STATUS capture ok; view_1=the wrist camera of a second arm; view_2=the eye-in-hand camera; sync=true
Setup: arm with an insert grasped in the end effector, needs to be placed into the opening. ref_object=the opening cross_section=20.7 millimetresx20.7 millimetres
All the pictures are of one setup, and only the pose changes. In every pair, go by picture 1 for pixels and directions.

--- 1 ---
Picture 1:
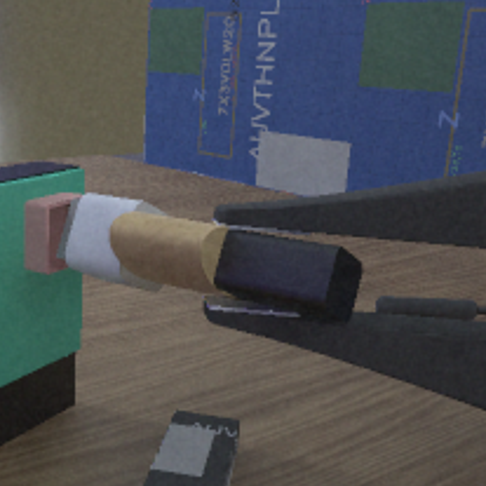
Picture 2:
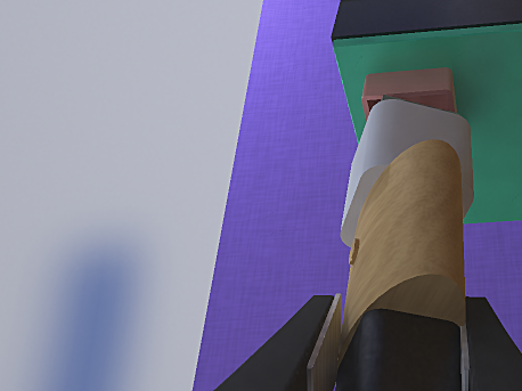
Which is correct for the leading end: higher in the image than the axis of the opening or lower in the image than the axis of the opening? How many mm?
higher, 0.6 mm
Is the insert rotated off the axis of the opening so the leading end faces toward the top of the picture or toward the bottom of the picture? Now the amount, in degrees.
0°
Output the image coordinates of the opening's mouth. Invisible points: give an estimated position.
(68, 234)

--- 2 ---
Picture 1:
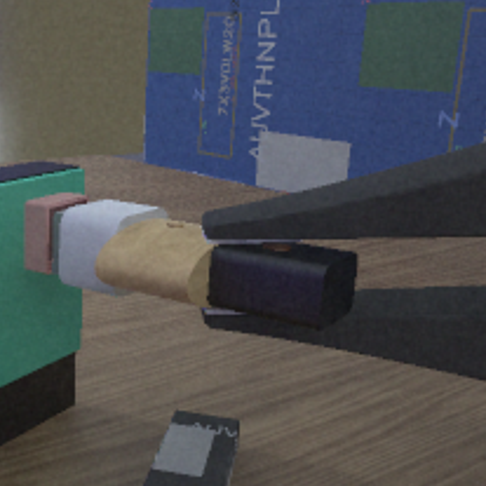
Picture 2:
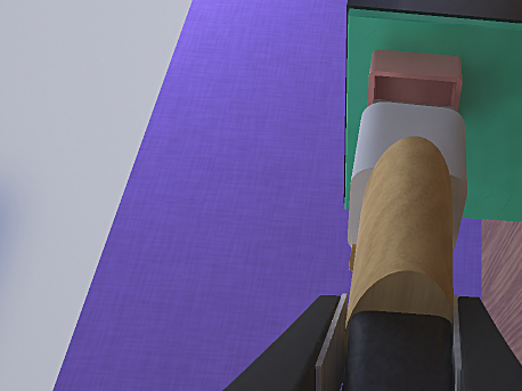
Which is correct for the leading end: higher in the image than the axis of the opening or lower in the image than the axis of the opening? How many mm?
lower, 1.0 mm
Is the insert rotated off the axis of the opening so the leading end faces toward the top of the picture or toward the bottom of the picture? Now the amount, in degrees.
0°
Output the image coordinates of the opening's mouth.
(68, 234)

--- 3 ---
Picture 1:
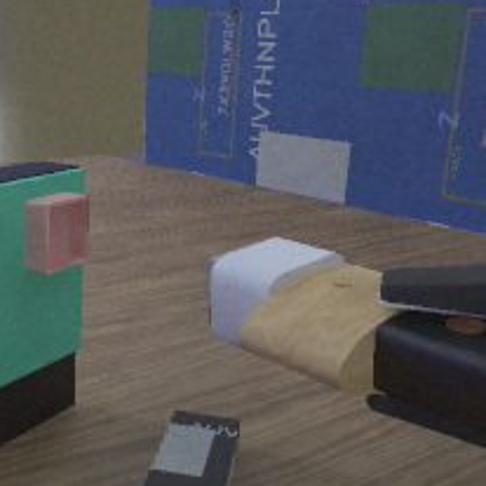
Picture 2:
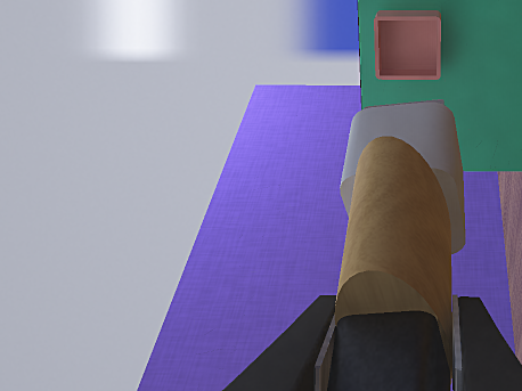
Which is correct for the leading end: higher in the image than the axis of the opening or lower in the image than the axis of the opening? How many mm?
lower, 4.5 mm
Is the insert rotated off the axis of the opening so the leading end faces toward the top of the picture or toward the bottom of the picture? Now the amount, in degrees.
up, 5°
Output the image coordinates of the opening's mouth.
(68, 234)

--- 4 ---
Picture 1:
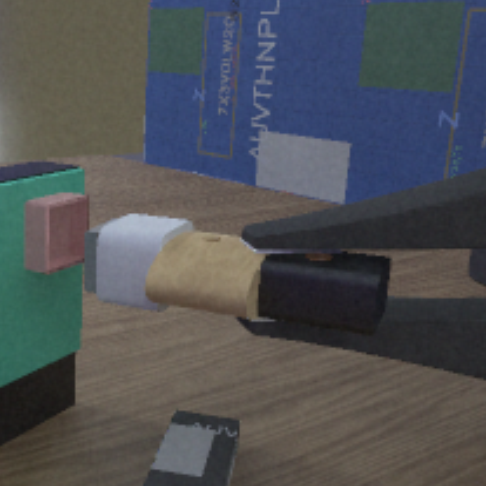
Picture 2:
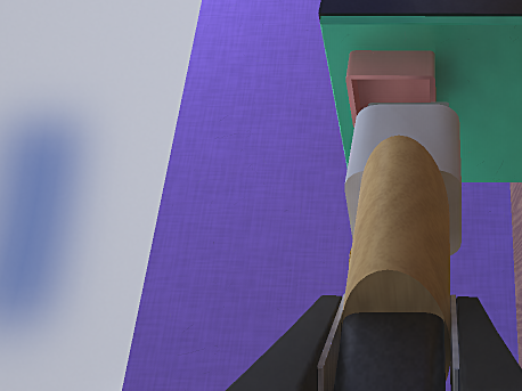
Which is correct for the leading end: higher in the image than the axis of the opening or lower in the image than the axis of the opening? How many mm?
lower, 4.5 mm
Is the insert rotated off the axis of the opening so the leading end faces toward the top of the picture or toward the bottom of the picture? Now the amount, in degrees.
down, 3°
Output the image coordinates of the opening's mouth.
(68, 234)
